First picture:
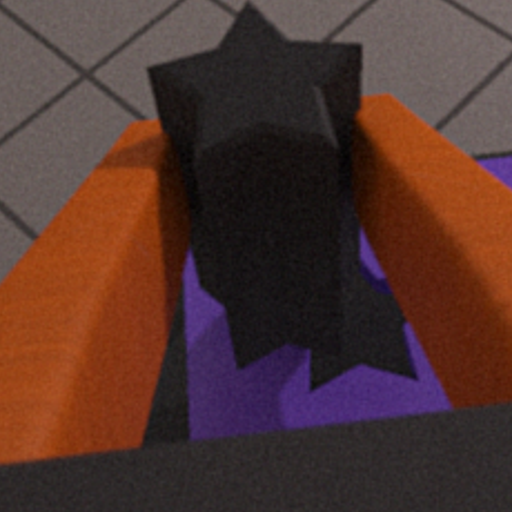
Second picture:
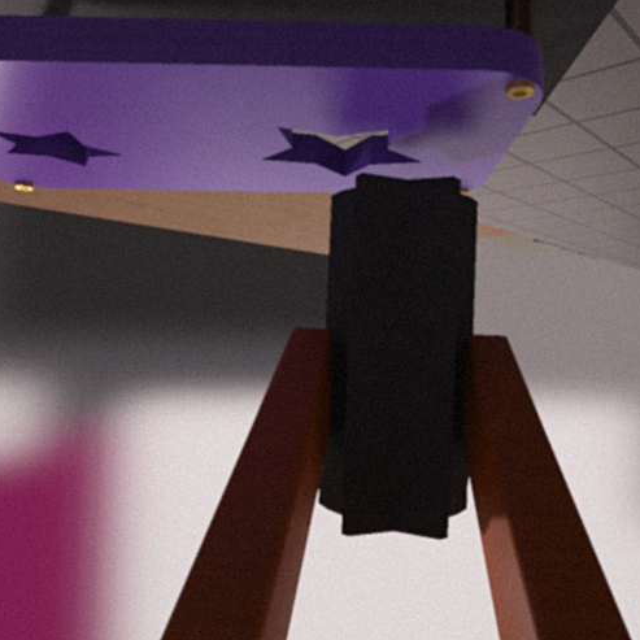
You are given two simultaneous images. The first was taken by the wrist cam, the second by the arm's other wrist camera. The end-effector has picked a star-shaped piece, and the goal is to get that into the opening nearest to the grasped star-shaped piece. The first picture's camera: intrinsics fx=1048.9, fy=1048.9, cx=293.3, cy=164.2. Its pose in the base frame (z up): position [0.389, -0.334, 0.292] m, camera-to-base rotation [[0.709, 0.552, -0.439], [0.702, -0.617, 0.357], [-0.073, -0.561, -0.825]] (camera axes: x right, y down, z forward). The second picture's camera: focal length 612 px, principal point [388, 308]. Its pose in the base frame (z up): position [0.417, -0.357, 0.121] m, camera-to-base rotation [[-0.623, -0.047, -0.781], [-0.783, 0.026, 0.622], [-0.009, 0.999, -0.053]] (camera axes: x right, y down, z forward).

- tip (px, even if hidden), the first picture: [282, 304]
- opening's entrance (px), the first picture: [353, 317]
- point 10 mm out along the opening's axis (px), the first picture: [352, 297]
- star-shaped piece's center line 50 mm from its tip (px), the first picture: [267, 172]
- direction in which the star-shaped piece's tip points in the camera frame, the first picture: [0.05, 0.58, 0.81]
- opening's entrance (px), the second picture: [340, 152]
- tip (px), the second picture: [405, 188]
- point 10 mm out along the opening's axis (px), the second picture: [340, 195]
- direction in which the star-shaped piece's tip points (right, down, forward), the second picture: [0.04, -1.00, 0.03]
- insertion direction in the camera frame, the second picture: [0.01, -1.00, 0.05]
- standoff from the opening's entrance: 7.7 mm
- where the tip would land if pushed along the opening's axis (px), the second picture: [406, 156]
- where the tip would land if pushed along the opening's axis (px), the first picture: [285, 319]

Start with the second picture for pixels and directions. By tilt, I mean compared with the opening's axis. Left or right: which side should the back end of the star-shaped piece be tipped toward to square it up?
Right

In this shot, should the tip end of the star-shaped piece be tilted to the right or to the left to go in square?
It should be tilted to the left.

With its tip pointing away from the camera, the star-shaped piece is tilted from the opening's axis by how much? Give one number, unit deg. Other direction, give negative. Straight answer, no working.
-1

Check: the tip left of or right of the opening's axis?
right

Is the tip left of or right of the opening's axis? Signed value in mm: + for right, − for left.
15.2

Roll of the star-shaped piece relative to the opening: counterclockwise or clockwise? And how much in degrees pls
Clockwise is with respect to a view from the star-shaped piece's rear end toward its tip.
counterclockwise, 1°

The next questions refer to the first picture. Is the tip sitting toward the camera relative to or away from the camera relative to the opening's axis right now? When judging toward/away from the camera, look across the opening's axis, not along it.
away

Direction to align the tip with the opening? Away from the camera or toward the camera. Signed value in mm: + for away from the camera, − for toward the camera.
-1.5

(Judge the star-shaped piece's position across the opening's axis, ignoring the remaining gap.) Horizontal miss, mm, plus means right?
-15.1 mm

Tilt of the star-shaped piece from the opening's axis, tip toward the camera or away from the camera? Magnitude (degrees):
toward, 1°
